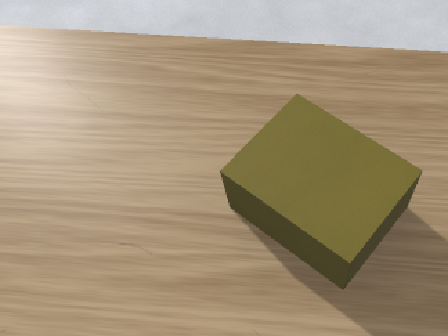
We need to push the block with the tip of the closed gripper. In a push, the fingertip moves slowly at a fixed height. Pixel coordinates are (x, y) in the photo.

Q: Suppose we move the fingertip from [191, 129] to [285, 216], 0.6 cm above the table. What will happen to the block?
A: It slides, and turns counterclockwise by about 30° (seen from above).
